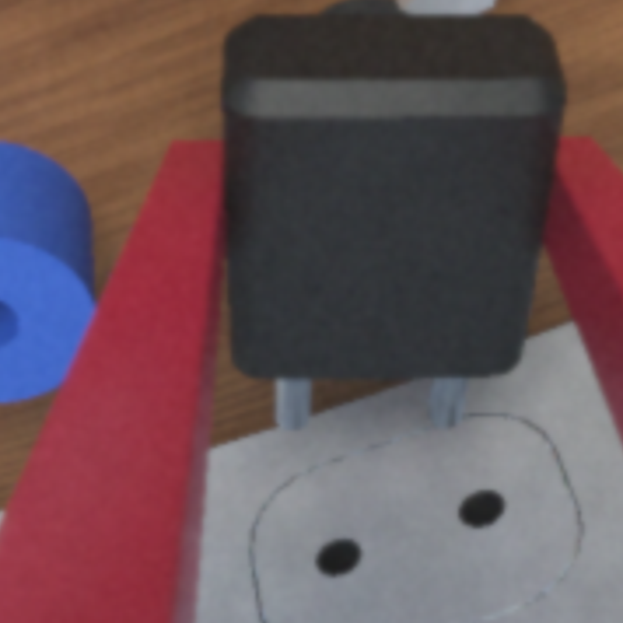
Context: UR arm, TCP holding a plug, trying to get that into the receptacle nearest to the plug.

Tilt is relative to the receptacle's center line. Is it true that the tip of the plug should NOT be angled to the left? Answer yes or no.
yes
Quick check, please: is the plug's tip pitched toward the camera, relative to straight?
No
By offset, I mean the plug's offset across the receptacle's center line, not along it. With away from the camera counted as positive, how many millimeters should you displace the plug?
-9.5 mm
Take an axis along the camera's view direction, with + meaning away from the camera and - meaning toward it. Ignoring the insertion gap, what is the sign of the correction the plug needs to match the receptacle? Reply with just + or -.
-
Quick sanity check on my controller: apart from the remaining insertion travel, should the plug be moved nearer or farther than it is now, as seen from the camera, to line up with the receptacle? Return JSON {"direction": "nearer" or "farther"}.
{"direction": "nearer"}
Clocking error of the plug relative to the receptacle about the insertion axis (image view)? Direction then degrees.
CW 9 deg
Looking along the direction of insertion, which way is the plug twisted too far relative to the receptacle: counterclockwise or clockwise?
clockwise
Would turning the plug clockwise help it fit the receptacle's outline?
No.
